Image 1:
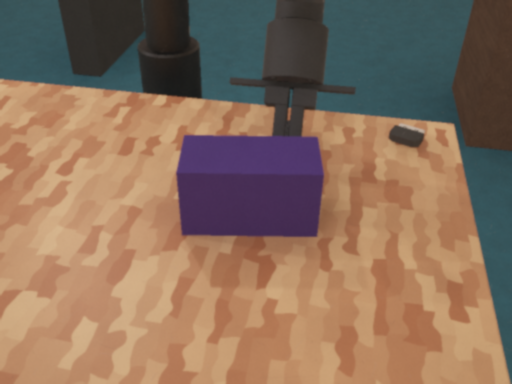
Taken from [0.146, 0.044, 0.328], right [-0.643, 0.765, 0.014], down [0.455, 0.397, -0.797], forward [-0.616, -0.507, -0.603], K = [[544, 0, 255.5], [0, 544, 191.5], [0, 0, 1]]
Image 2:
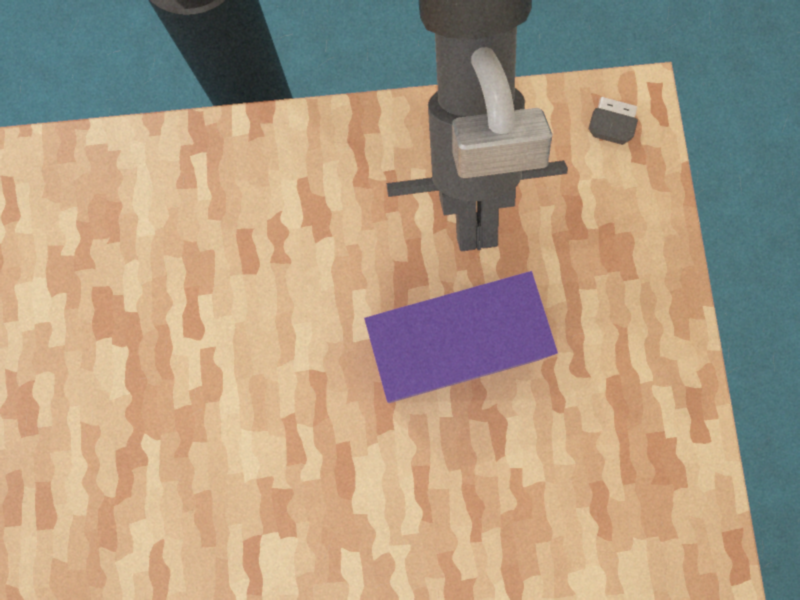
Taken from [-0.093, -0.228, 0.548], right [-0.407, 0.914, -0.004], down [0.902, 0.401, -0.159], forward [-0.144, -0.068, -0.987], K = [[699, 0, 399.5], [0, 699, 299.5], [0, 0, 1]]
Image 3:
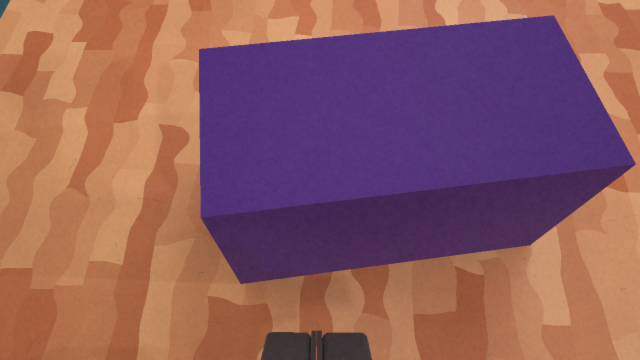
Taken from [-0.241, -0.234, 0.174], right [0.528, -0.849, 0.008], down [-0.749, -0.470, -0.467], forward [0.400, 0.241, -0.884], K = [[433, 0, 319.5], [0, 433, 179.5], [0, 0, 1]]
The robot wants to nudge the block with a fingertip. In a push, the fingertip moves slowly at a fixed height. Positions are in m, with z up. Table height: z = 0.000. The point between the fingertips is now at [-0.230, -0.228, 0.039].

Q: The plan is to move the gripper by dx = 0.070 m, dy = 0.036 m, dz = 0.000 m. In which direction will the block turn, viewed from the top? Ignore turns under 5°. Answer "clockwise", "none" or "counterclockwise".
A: clockwise
